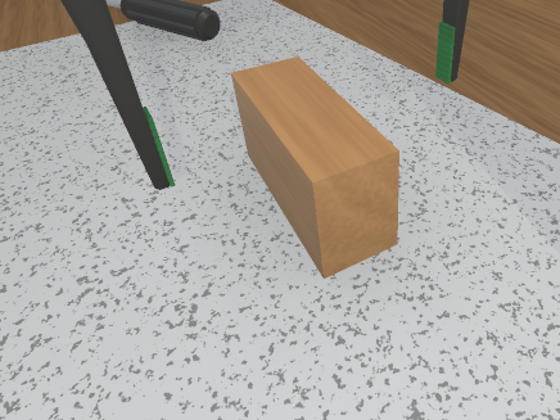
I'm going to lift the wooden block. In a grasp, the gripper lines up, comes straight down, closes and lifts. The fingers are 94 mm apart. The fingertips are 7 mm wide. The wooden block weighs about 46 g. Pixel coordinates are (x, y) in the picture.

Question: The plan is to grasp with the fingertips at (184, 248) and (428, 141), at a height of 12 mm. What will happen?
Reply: It's held firmly, and lifts cleanly.
